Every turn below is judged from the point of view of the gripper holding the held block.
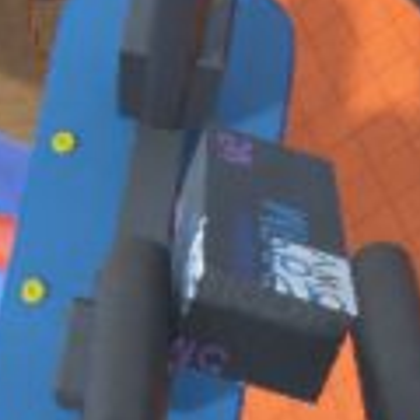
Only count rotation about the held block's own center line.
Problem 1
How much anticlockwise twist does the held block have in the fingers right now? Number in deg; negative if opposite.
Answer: -18
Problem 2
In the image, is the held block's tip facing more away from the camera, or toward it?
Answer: away
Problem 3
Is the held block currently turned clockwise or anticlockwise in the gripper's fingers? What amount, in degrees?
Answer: 18° clockwise
